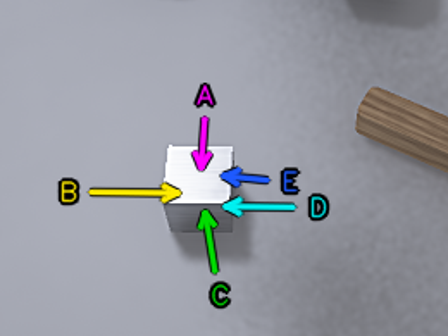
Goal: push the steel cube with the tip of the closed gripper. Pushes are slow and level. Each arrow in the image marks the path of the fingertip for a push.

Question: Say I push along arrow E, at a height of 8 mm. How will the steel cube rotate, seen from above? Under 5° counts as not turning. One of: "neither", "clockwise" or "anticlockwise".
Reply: anticlockwise
